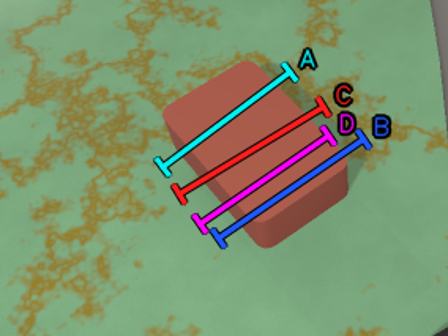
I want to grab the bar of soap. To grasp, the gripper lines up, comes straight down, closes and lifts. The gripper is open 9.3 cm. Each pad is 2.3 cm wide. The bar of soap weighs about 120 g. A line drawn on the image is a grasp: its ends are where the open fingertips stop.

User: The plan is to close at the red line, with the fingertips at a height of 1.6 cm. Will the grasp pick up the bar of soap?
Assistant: Yes
